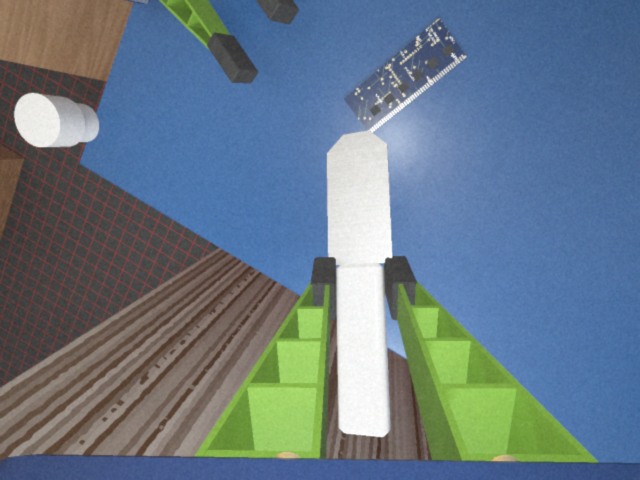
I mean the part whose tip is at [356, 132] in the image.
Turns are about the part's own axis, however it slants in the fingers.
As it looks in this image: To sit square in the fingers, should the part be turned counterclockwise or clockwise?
Clockwise

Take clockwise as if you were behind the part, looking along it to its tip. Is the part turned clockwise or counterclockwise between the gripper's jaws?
Counterclockwise

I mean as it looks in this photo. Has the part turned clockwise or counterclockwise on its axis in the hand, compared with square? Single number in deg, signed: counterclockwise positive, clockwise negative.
17
